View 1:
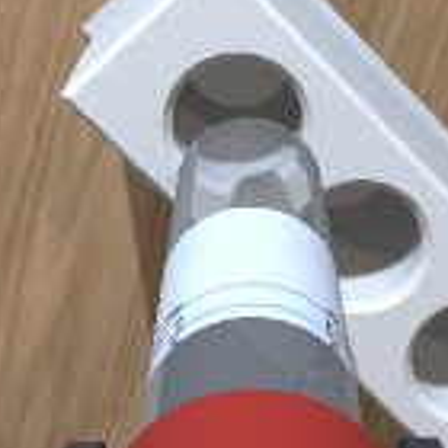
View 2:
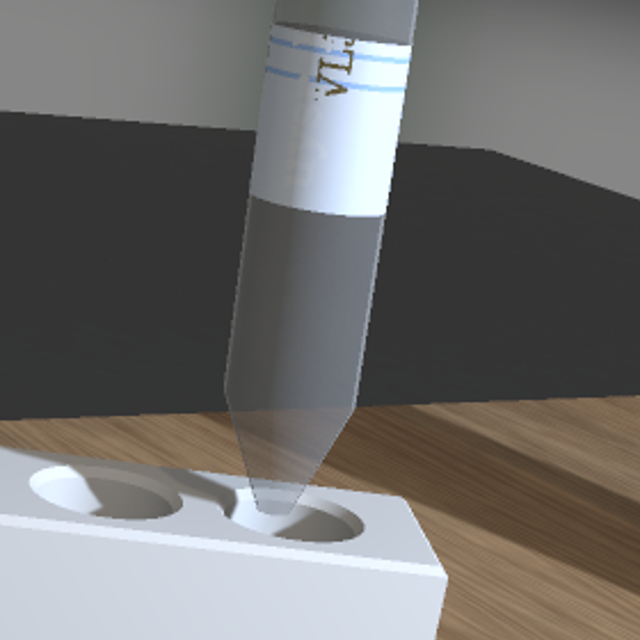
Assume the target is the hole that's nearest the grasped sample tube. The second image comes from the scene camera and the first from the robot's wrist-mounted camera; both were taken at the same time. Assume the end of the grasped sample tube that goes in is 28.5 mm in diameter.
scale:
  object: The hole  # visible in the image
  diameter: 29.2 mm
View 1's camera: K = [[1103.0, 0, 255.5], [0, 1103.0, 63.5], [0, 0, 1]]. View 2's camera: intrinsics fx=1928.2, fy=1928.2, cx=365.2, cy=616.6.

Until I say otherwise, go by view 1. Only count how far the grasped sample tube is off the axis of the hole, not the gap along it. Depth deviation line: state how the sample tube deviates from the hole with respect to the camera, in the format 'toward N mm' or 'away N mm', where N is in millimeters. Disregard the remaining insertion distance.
away 3.1 mm
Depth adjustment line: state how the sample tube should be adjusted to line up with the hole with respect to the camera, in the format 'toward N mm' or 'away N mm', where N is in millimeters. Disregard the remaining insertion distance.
toward 3.1 mm
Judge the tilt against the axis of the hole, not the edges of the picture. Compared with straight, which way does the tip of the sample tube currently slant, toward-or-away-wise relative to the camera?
Toward the camera
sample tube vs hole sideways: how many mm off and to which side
2.5 mm, right
